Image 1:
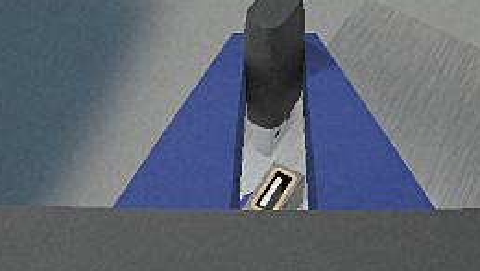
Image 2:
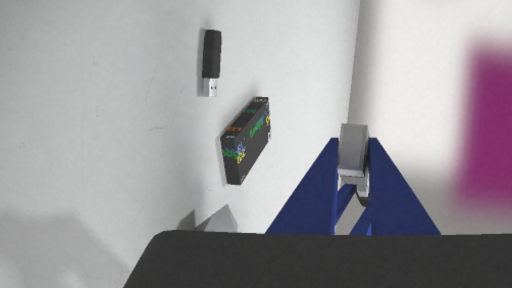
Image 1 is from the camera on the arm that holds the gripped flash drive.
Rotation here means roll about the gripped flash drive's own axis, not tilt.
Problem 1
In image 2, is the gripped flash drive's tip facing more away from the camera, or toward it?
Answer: toward
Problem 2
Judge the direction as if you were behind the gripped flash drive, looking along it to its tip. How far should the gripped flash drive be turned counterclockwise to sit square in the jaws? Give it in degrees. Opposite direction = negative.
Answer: 29.0
